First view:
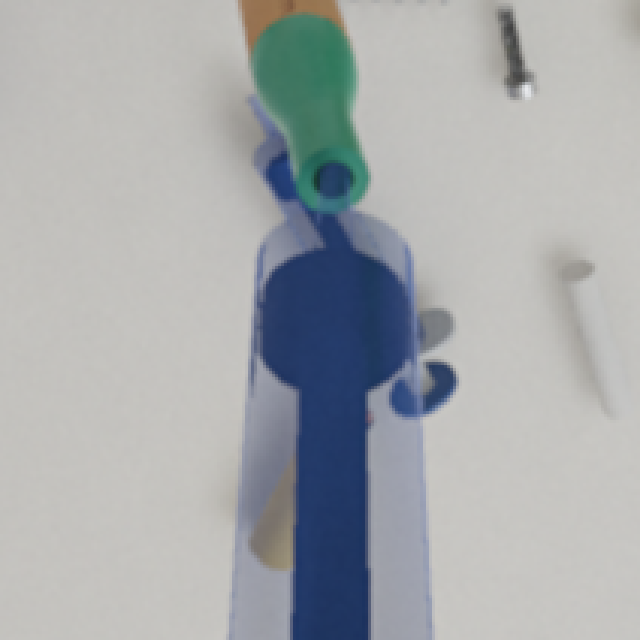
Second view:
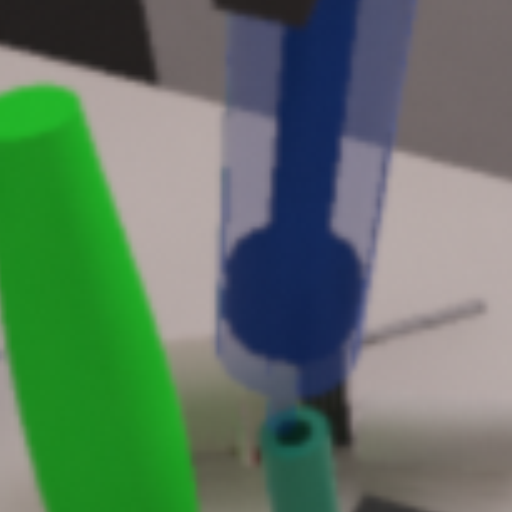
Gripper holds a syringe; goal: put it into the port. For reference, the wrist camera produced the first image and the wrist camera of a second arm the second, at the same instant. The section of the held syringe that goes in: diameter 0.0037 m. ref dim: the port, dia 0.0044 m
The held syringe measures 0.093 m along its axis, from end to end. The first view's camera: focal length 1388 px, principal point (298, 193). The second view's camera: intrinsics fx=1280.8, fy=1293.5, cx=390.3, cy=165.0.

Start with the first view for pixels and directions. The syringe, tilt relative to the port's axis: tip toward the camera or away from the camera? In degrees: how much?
Toward, 11°
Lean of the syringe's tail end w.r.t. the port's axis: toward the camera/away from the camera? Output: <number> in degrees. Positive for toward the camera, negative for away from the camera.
-11
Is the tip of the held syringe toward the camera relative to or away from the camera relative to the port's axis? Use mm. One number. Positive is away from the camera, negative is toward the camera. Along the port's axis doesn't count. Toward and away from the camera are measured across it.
-1.4
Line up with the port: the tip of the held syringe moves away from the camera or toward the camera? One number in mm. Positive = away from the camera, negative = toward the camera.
1.4
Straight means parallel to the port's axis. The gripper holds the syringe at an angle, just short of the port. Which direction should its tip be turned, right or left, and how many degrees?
Left, 10 degrees
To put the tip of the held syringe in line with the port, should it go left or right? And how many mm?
Left, 0.3 mm
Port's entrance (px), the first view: (333, 180)
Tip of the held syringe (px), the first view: (334, 173)
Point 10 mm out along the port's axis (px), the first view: (345, 227)
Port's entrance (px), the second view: (293, 432)
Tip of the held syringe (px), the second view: (279, 423)
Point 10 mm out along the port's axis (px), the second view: (282, 362)
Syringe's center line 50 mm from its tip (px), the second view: (316, 62)
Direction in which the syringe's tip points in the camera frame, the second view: [-0.12, 0.74, 0.66]
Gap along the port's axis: 1.1 mm
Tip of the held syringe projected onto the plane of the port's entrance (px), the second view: (280, 430)
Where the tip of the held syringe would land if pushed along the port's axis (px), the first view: (333, 168)
